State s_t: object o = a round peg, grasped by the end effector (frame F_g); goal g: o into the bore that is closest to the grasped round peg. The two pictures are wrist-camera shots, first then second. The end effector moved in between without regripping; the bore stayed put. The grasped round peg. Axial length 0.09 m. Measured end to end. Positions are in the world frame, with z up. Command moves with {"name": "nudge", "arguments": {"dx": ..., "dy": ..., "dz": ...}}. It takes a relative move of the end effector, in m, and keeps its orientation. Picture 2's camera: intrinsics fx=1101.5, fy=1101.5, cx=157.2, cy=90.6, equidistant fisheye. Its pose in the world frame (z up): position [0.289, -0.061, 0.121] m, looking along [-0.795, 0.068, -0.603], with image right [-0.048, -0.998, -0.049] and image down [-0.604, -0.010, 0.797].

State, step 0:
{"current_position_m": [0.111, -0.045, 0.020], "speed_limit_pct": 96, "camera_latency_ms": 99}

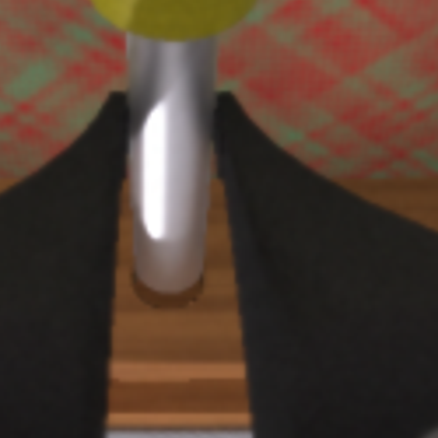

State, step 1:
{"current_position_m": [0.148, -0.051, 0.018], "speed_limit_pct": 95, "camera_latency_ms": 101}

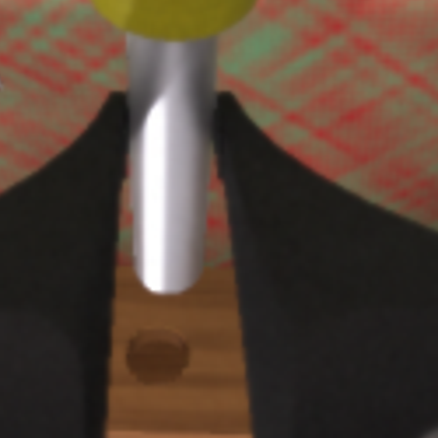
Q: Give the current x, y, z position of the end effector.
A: [0.148, -0.051, 0.018]
